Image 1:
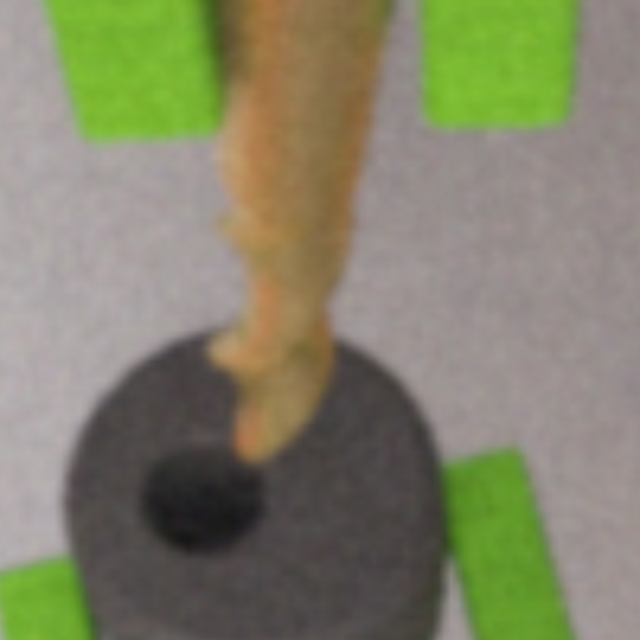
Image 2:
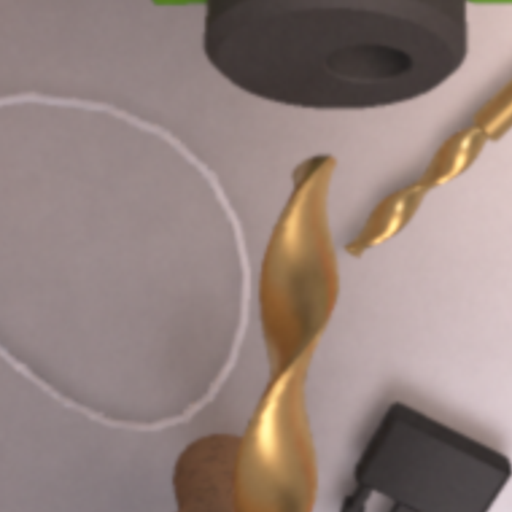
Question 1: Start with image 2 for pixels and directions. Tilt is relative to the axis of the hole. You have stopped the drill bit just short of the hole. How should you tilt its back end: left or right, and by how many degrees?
Right, 5°

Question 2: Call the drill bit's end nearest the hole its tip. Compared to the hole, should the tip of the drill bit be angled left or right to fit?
Left.

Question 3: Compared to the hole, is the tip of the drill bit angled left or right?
Right.

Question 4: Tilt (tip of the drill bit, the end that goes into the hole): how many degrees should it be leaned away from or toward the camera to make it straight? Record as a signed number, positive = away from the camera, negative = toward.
-8°

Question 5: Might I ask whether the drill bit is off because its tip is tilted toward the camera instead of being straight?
No

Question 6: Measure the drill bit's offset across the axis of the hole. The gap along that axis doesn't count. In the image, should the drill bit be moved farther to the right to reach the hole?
Yes

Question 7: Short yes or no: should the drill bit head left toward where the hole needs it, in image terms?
No
